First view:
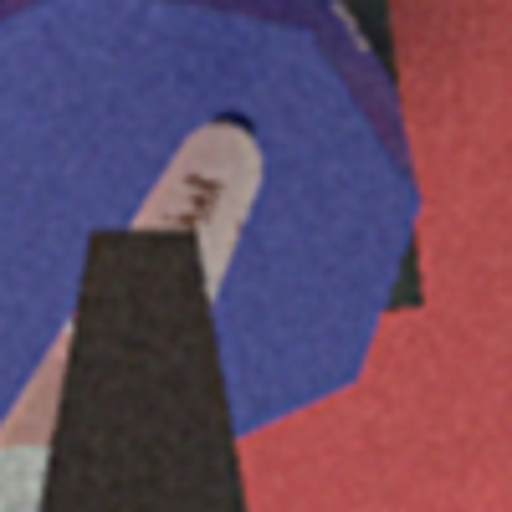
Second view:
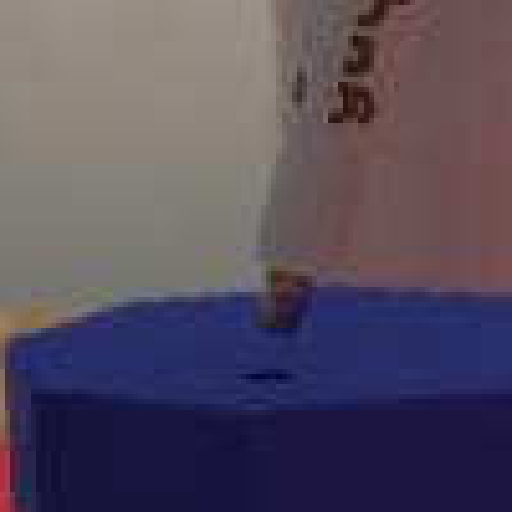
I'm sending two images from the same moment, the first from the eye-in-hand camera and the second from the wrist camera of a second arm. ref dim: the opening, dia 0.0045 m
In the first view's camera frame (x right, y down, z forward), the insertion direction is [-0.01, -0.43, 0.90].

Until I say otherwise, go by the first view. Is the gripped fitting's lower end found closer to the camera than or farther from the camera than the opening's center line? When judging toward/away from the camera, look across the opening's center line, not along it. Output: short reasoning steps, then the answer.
The first view: leading end at (231, 142), opening at (231, 130)
The second view: leading end at (276, 329), opening at (268, 376)
Let g be the gap along the axis, d the offset away from the first view's camera, and s the offset to the right in the first view
s ≈ -0.1 mm
In the first view it looks 1.1 mm out along the axis: 0.53 g + 0.85 d = 1.1
In the second view it looks 4.1 mm out along the axis: 0.98 g + 0.18 d - 0.12 s = 4.1
Solving: g = 4.4 mm, d = -1.5 mm
Answer: Closer
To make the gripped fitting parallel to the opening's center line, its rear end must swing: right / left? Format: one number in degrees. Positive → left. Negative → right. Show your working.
Leading end at (231, 142)
20 mm back along its center line: (191, 221)
If it were straight, that would be at (242, 266)
The difference has a component of 46.7 px left
At about 11.6 px/mm, that's 46.7 / 11.6 = 4.0 mm
Its rear end leans asin(4.0 / 20) = 12° that way, so its leading end points right
Answer: -12
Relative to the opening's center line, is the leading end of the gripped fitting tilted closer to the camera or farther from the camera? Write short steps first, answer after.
Leading end at (231, 142)
20 mm back along its center line: (191, 221)
If it were straight, that would be at (242, 266)
The difference has a component of 43.2 px closer to the camera
At about 9.63 px/mm, that's 43.2 / 9.63 = 4.5 mm
Its rear end leans asin(4.5 / 20) = 13° that way, so its leading end points farther from the camera
Answer: Farther
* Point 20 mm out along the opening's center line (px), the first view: (242, 249)
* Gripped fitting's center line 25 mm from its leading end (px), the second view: (356, 50)
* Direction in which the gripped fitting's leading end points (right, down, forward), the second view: [-0.21, 0.92, 0.34]
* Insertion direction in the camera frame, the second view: [0.07, 0.97, 0.22]
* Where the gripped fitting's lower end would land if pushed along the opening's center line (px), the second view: (278, 378)
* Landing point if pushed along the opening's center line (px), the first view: (229, 118)
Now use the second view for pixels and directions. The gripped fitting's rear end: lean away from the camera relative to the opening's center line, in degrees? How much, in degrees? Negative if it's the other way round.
-5
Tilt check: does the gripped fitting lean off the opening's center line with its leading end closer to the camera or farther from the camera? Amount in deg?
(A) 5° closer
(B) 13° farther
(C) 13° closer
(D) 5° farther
D
